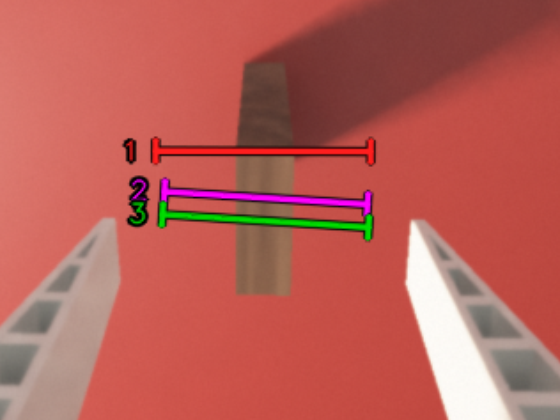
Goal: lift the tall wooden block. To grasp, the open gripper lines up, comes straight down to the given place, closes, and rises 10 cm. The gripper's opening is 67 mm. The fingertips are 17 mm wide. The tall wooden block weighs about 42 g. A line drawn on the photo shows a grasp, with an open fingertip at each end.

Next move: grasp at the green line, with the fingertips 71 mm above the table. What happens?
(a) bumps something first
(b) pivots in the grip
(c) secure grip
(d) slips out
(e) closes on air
c
